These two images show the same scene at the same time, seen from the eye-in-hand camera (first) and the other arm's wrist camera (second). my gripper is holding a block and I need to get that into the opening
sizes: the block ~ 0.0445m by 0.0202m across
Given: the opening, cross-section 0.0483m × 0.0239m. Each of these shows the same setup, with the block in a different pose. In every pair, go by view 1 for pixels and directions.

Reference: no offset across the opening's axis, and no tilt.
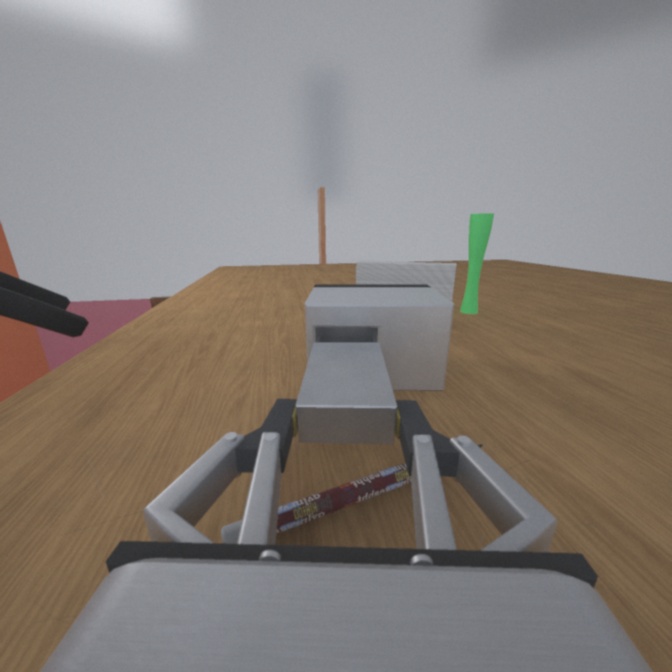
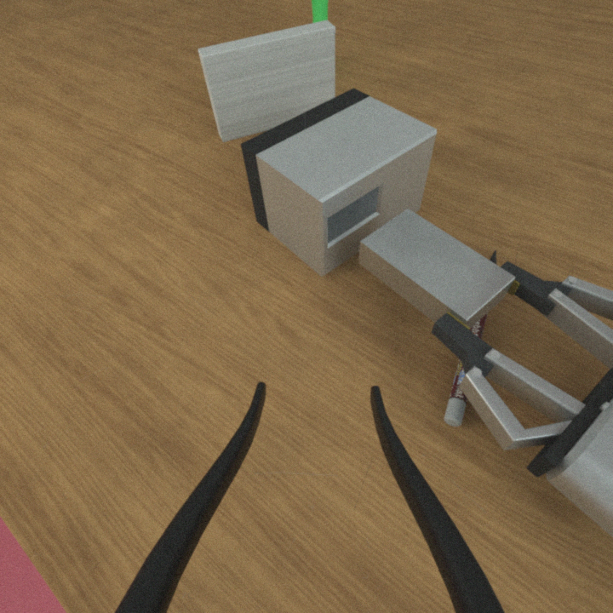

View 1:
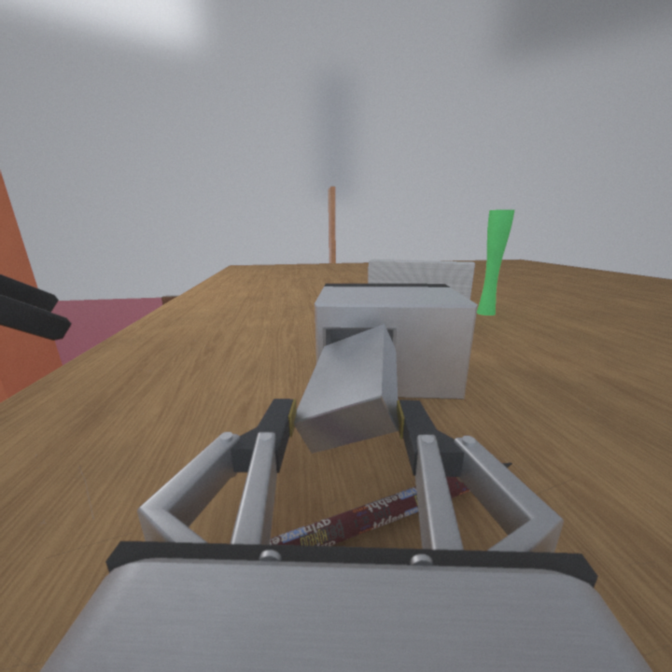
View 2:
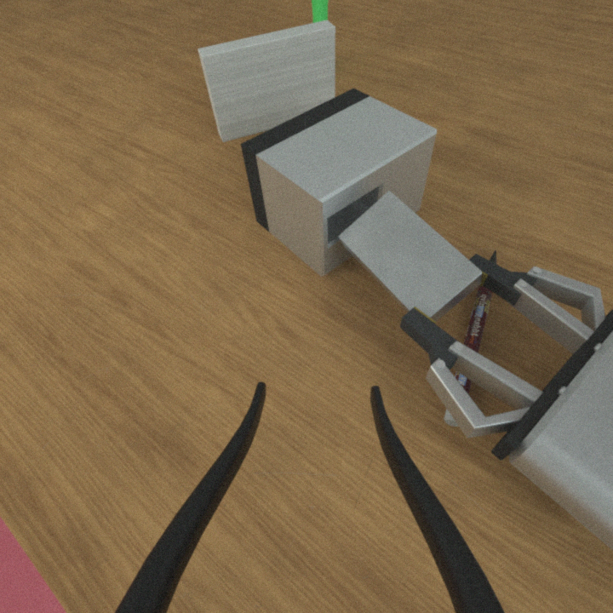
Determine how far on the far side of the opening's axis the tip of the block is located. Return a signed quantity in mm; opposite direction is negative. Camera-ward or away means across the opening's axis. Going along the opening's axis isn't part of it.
-3
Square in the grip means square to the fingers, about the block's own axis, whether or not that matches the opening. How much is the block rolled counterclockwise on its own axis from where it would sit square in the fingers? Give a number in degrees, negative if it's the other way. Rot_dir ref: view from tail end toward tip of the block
25.3

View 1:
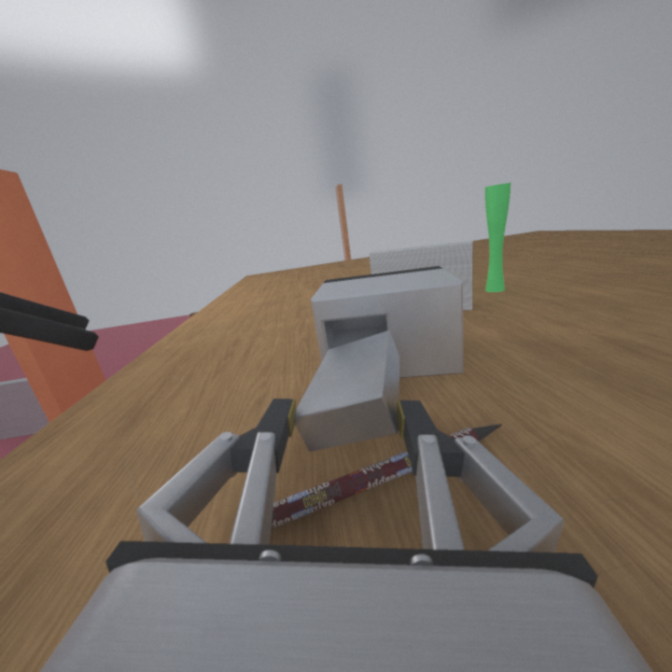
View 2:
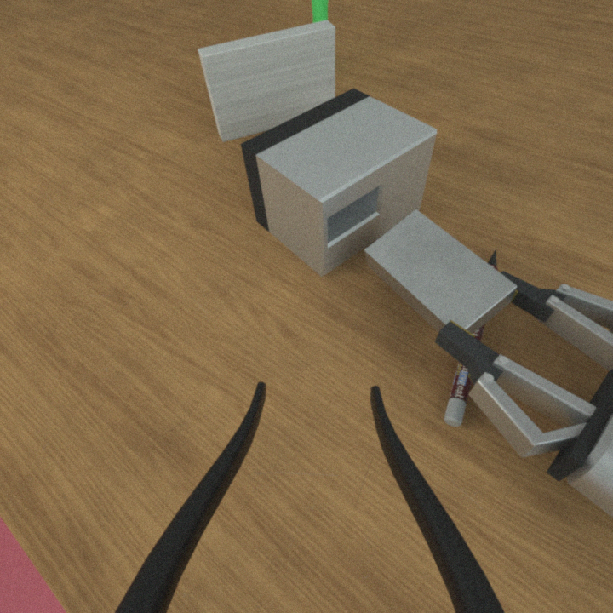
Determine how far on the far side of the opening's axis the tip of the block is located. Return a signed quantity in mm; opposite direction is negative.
3
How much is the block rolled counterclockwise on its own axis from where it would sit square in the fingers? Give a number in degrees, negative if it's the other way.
22.5

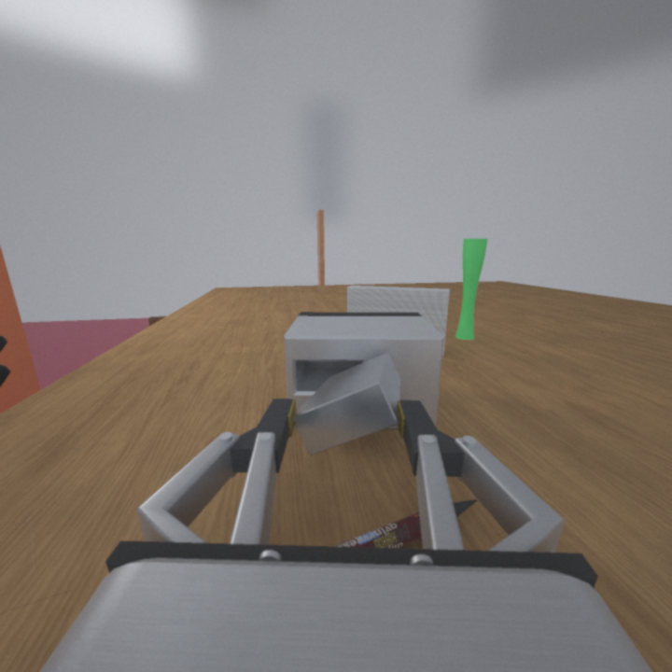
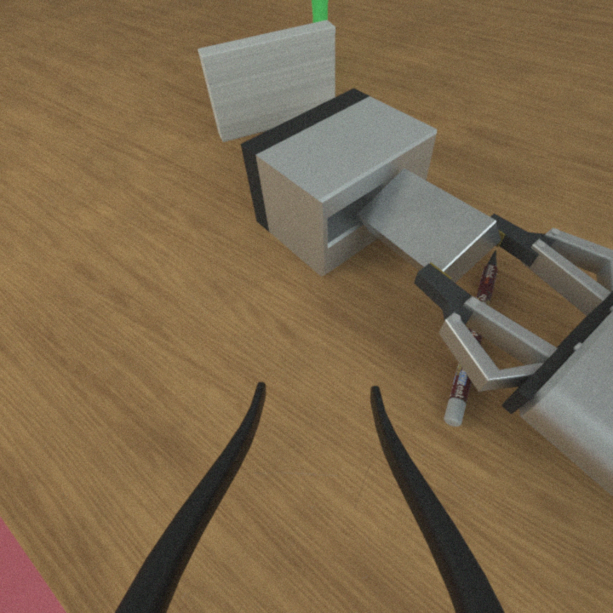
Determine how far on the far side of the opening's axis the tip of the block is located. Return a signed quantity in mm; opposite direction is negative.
-2
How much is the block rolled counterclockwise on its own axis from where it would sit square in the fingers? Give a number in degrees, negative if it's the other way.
25.2

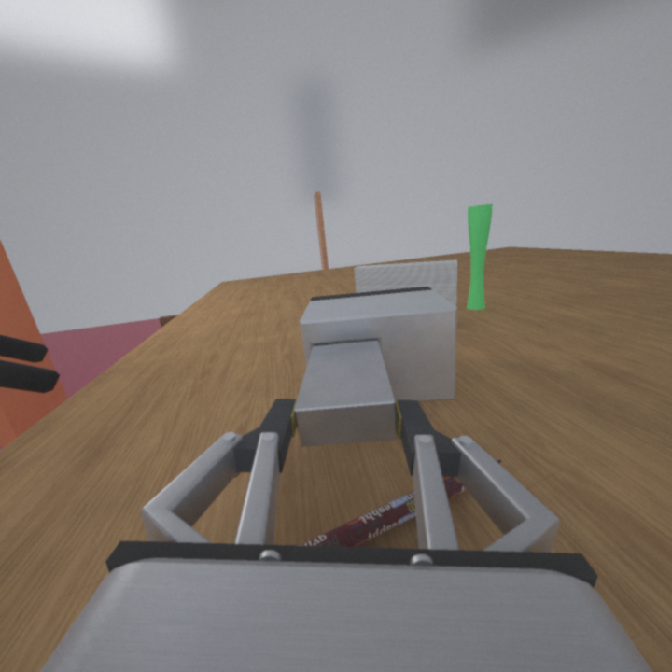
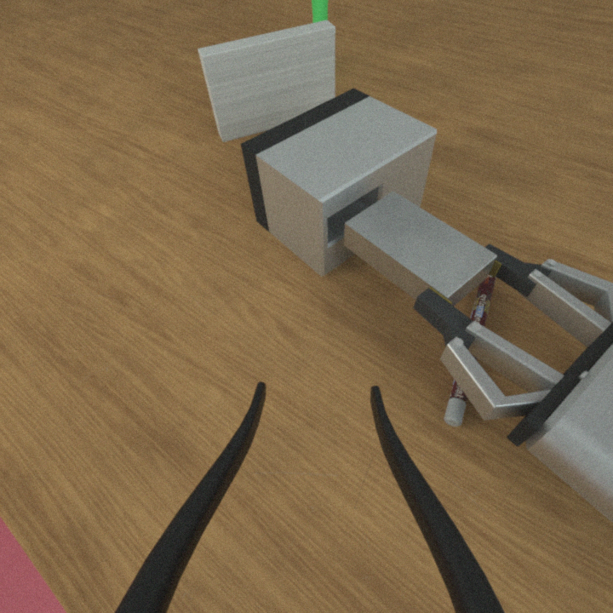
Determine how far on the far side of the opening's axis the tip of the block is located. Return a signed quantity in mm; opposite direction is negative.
-6
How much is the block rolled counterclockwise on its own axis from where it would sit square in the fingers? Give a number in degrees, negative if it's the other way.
6.1

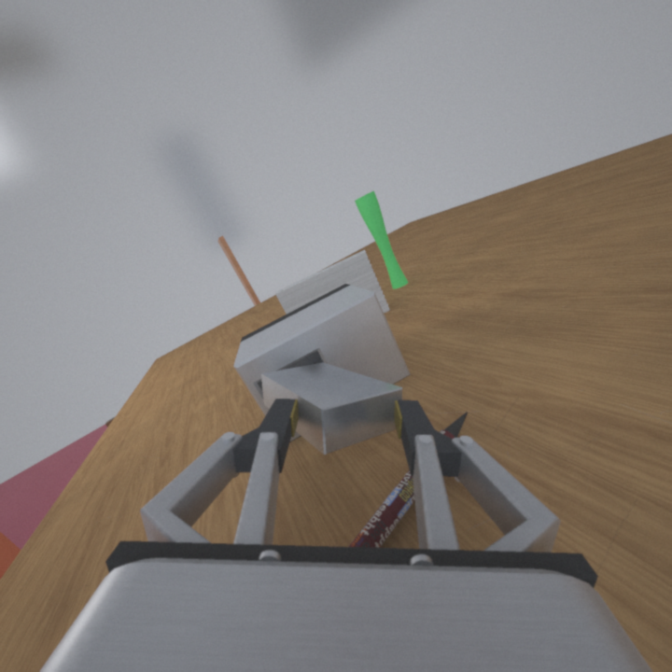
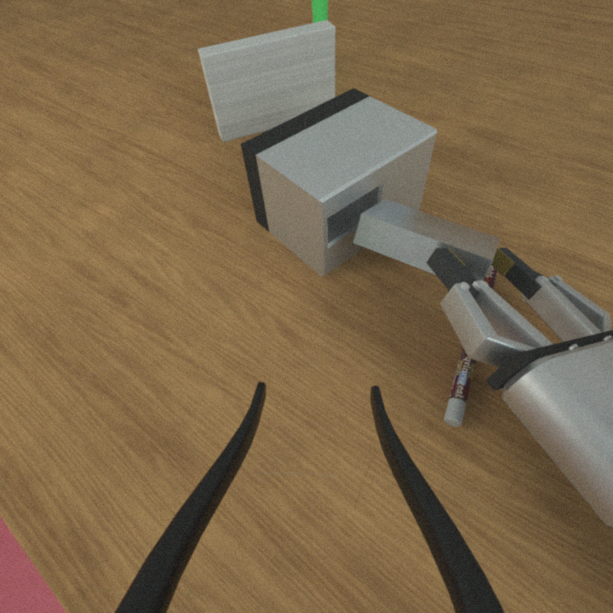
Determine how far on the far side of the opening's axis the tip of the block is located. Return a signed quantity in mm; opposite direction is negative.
-5
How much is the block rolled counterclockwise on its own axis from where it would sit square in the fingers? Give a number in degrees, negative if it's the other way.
4.1
